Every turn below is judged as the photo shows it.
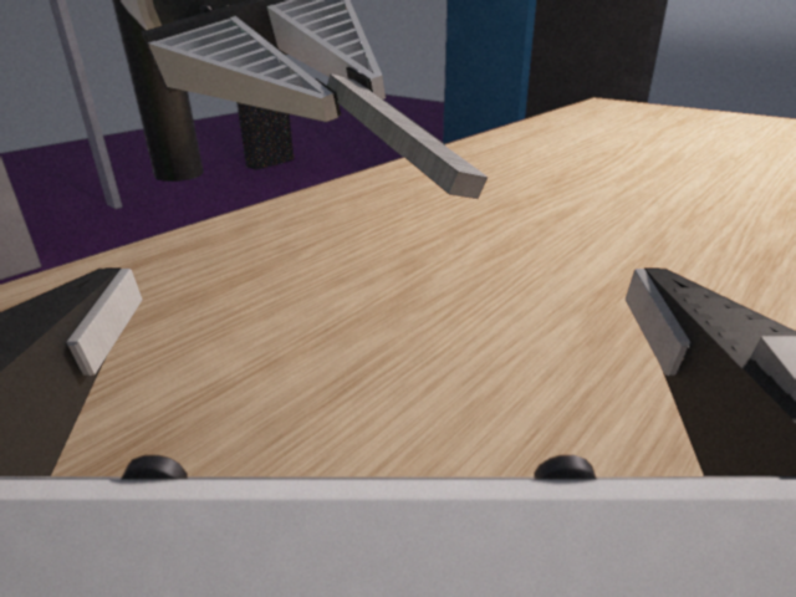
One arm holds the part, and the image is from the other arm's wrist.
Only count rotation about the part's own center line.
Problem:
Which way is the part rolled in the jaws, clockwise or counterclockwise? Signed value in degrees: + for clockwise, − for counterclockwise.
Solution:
31
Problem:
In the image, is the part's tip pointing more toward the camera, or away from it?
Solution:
toward
